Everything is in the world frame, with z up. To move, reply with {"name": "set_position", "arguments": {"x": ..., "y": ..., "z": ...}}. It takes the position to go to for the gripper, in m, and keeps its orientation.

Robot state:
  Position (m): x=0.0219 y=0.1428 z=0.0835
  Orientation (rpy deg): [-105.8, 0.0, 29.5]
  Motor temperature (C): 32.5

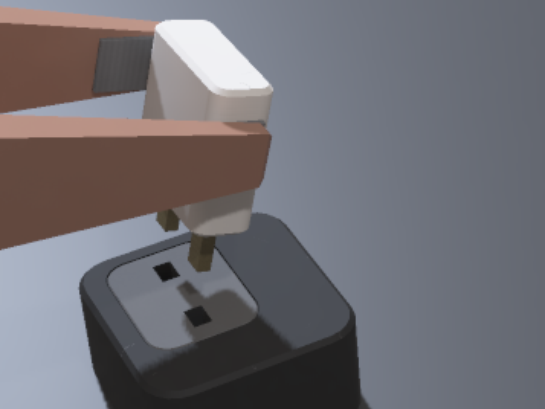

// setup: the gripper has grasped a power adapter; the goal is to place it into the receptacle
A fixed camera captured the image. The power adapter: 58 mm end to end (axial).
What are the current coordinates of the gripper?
x=0.0219 y=0.1428 z=0.0835

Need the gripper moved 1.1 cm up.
{"name": "set_position", "arguments": {"x": 0.0219, "y": 0.1428, "z": 0.0945}}
